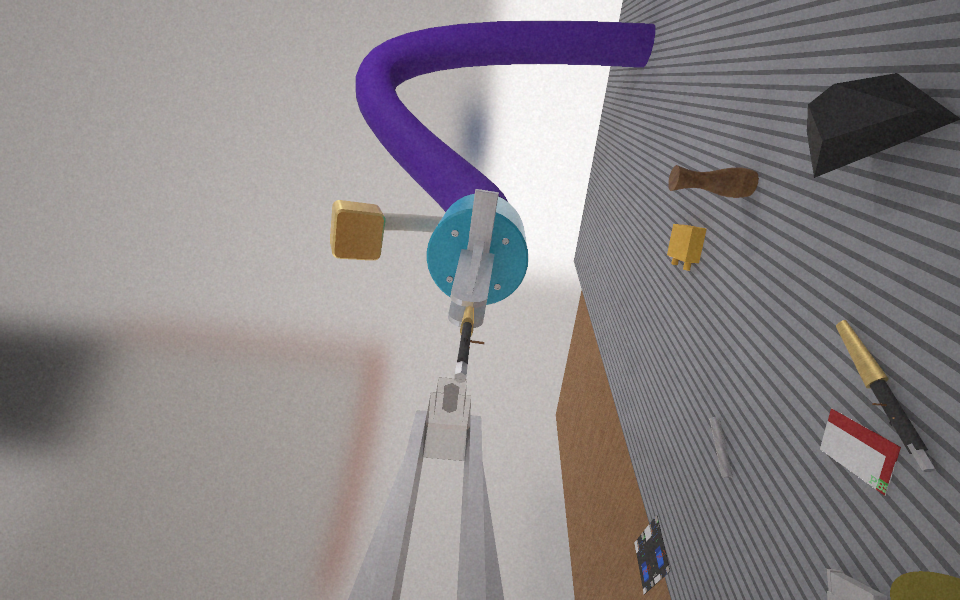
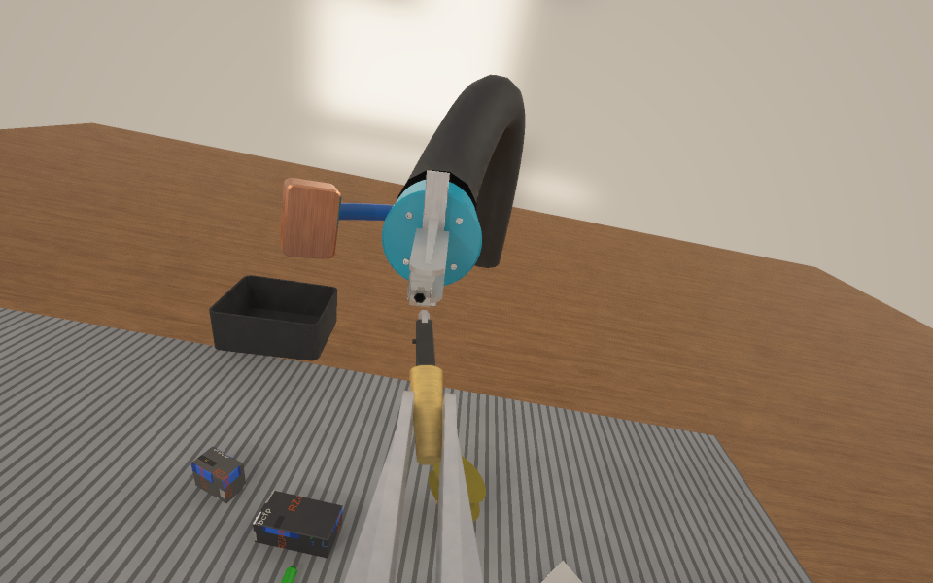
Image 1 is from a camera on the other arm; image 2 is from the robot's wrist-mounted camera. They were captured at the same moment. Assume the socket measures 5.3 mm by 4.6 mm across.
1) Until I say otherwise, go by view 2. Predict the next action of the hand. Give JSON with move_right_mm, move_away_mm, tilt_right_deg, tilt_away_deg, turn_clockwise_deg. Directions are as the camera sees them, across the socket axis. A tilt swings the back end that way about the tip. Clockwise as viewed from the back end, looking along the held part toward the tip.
{"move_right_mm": -3.1, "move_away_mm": -2.5, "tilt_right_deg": -5, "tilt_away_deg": -2, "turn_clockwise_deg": 1}
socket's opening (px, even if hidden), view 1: x=451, y=389
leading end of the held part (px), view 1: x=460, y=377
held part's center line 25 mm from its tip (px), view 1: x=464, y=346
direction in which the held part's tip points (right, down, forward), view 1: [-0.03, 0.35, -0.94]
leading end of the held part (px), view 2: x=423, y=314
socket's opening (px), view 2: x=419, y=298
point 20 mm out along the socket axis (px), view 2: x=416, y=317
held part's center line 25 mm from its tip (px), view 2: x=425, y=344
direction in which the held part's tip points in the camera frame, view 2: [-0.12, -0.43, 0.89]
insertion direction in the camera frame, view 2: [-0.04, -0.40, 0.92]
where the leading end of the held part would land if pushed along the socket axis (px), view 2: x=425, y=303
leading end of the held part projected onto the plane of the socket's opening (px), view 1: x=458, y=397

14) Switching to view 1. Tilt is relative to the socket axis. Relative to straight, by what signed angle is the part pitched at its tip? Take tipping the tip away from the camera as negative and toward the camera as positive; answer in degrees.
+4.8°
